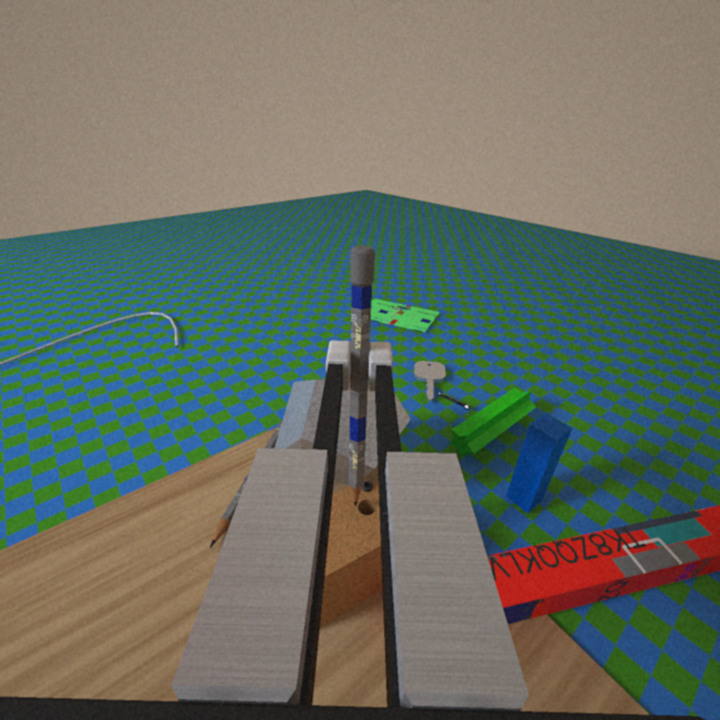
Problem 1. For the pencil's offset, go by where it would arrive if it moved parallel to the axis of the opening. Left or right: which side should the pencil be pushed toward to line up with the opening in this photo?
right

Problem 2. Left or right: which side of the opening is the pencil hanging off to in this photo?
left

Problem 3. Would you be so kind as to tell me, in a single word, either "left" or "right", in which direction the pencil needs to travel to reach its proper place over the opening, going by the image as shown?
right

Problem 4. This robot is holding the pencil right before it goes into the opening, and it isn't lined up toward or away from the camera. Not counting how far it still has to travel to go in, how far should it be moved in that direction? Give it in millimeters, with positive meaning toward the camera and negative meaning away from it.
-1.3 mm

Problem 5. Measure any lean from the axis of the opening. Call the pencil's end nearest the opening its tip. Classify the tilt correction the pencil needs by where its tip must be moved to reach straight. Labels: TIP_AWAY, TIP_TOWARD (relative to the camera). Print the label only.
TIP_AWAY
